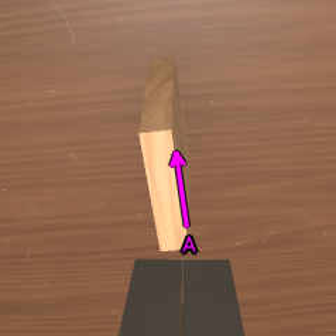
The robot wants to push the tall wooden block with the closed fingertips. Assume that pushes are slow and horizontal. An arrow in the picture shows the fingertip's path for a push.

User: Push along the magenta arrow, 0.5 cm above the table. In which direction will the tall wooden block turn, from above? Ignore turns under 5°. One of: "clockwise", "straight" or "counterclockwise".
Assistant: straight

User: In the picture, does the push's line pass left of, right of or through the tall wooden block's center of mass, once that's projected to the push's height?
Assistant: Through it

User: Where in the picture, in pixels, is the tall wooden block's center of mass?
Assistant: (168, 146)

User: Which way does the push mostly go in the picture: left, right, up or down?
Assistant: up

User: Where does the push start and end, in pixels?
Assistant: From (186, 225) to (176, 153)
